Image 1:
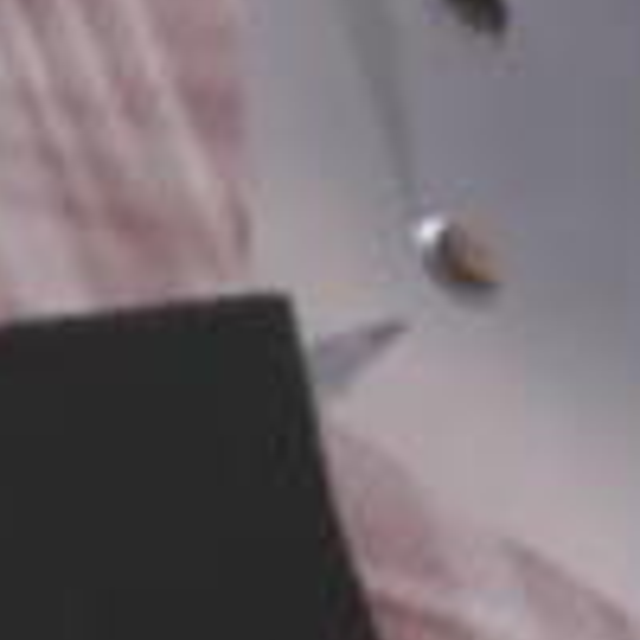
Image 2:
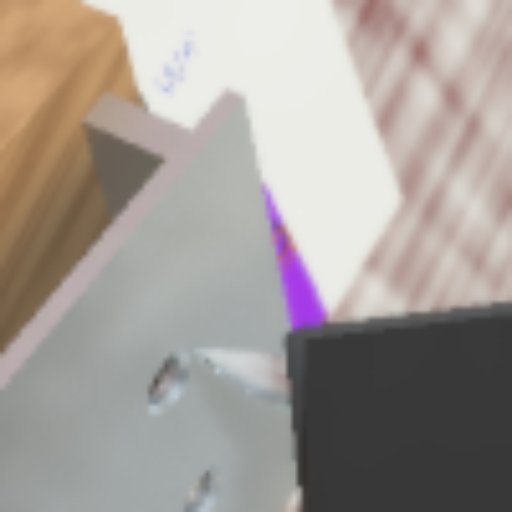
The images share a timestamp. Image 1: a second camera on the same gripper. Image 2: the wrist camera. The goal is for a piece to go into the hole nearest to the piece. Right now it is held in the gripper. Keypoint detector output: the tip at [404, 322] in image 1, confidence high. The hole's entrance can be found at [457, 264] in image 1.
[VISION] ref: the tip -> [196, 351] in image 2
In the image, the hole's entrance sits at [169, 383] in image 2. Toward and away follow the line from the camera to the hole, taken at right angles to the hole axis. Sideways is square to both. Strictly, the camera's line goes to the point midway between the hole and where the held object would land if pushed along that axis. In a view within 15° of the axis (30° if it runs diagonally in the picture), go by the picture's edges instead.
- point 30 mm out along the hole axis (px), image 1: [6, 633]
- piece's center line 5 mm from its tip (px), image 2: [260, 374]
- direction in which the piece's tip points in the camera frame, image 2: [-0.91, -0.33, 0.27]
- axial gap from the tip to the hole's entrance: 2 mm
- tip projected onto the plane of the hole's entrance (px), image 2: [173, 339]
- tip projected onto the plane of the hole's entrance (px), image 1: [431, 300]
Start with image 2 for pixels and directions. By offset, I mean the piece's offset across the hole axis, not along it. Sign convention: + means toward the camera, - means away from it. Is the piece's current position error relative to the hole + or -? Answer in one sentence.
The error is +.
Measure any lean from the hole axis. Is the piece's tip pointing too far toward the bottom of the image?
Yes
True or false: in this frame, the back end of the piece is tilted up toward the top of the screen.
True
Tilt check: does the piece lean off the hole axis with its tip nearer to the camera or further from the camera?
nearer
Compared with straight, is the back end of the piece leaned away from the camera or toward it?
Away from the camera
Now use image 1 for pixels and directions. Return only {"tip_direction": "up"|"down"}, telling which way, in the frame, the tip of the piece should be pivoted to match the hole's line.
{"tip_direction": "up"}
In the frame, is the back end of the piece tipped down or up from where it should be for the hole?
up
